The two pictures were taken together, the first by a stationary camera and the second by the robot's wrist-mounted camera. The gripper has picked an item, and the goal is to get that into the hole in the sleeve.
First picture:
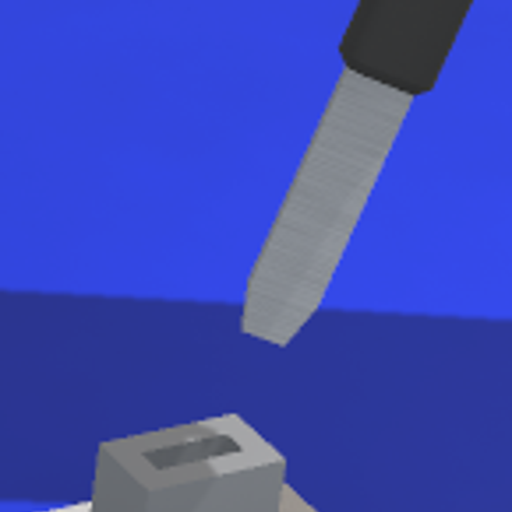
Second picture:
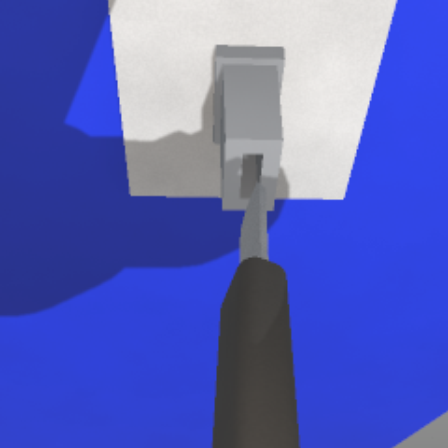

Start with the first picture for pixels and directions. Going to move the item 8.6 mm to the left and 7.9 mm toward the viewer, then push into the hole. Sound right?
Not yet. Swing the item's tail end 16° to the left and 18° toward the viewer, pivoting on its tip. Turn it 18° anticlockwise, as seen from its tail end. Then make that move, and slide it straight in.
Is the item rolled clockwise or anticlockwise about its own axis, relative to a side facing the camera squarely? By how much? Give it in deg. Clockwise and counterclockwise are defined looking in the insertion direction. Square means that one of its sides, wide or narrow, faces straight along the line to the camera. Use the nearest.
anticlockwise, 25°
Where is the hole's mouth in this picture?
(192, 451)
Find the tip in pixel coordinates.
(262, 337)
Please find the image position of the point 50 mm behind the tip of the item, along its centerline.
(389, 58)
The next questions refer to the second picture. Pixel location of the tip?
(252, 196)
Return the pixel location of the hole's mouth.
(250, 177)
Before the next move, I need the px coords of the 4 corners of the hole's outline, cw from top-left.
(243, 153), (263, 154), (258, 198), (239, 198)
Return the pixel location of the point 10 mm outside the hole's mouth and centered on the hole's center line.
(252, 204)
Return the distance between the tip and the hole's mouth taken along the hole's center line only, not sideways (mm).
18.1 mm
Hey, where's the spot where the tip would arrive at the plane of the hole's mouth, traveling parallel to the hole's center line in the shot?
(249, 144)
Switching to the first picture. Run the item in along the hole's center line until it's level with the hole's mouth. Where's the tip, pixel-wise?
(248, 434)
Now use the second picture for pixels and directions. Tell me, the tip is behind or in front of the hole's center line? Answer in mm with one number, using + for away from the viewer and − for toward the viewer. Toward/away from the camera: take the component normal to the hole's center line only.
-11.6
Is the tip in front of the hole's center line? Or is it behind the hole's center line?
in front
